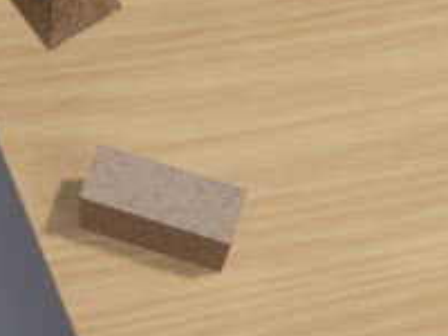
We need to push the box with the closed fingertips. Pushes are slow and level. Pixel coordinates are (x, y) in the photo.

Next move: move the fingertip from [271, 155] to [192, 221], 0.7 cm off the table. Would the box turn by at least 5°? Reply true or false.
true
